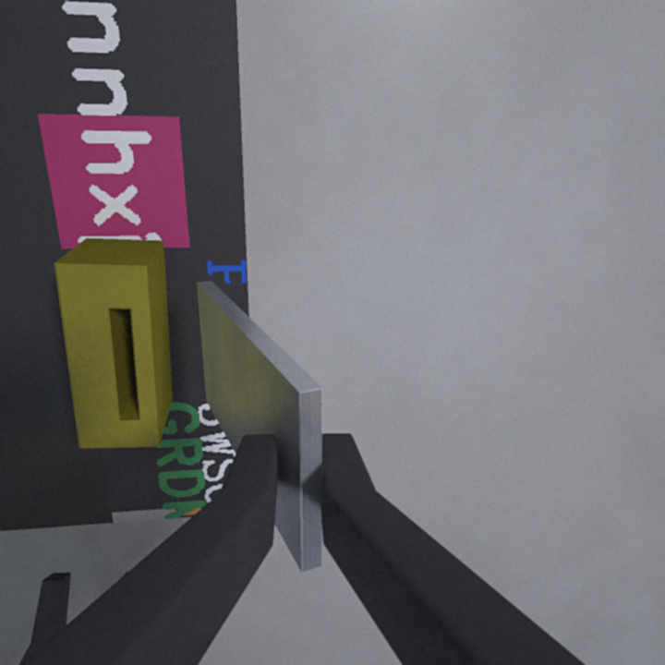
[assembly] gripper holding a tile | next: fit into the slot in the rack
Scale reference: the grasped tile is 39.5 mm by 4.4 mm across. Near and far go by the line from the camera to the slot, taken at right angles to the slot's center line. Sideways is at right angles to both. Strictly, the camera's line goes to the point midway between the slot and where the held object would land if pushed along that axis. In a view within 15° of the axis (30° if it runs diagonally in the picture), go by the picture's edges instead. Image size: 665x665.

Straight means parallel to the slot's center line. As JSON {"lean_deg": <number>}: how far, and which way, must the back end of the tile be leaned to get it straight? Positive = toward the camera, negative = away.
{"lean_deg": -9.7}
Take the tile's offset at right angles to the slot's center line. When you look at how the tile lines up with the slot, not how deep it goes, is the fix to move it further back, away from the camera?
Yes
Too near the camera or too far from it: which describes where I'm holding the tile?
Too near the camera.
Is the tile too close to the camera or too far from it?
Too close
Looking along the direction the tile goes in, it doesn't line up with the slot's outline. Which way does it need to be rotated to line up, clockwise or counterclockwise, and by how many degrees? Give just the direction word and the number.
clockwise 2.4
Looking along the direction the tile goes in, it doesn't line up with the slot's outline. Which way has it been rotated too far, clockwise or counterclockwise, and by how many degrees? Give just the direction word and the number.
counterclockwise 2.4
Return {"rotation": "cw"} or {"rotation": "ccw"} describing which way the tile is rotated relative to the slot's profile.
{"rotation": "ccw"}
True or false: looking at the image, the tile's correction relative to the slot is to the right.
False
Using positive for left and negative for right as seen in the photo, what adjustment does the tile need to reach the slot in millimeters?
+22.1 mm
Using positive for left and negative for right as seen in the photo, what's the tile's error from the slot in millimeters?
-22.1 mm
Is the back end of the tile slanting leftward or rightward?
It slants rightward.
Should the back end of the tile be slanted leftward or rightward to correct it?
It should be slanted leftward.
